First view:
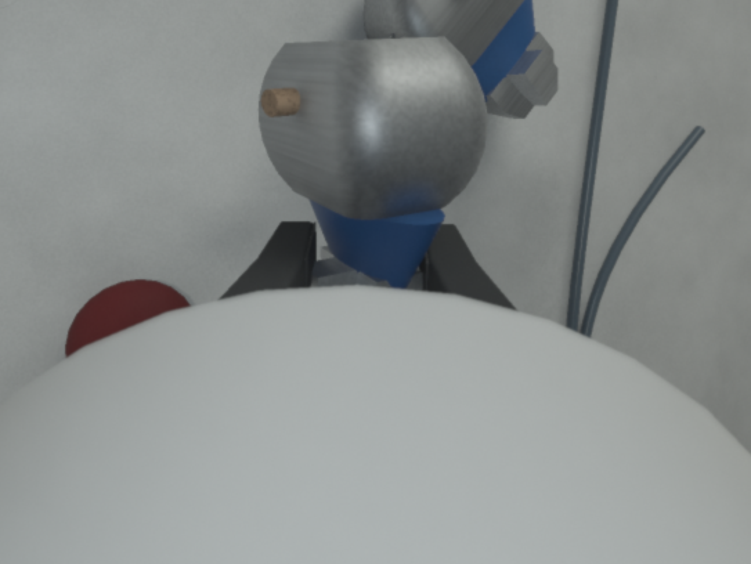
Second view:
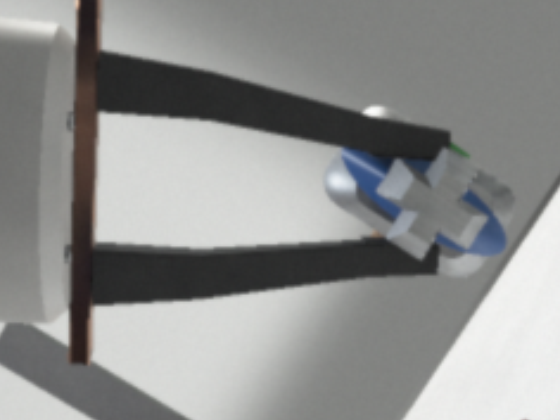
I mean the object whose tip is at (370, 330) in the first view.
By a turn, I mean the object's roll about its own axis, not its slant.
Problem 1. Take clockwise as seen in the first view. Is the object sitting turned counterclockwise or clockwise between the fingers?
Counterclockwise

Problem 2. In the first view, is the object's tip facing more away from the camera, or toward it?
Away

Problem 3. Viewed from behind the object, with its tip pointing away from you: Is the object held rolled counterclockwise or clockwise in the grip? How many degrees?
27.9 degrees counterclockwise
